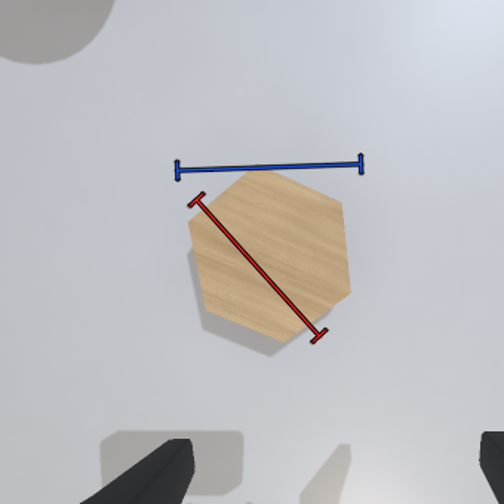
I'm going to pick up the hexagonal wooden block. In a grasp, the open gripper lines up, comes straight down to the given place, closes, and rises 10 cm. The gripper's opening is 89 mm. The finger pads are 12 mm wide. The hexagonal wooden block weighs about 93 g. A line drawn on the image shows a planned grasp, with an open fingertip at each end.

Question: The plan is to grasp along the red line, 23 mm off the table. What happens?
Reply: It's held firmly, and lifts cleanly.
